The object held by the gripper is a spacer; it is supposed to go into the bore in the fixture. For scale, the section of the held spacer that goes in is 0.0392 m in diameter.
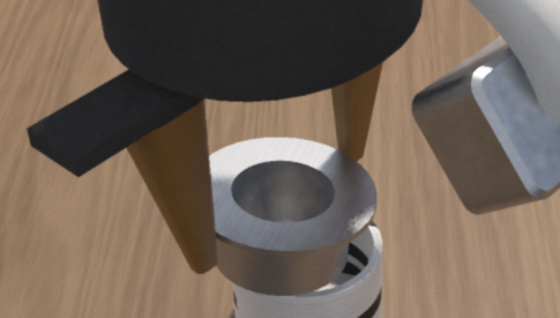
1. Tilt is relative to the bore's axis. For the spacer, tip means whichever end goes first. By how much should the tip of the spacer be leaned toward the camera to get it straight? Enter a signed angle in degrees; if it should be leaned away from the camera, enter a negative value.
-3°

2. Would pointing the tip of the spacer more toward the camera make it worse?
Yes

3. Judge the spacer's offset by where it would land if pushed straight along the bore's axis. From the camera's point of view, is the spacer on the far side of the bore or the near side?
The near side

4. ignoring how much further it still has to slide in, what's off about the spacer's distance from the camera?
it's too close

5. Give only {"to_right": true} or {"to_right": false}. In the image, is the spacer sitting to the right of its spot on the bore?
{"to_right": false}

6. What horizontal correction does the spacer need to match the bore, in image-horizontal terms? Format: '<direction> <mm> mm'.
right 7.7 mm

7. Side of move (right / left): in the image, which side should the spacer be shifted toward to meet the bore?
Right

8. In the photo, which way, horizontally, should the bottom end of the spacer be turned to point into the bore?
Right
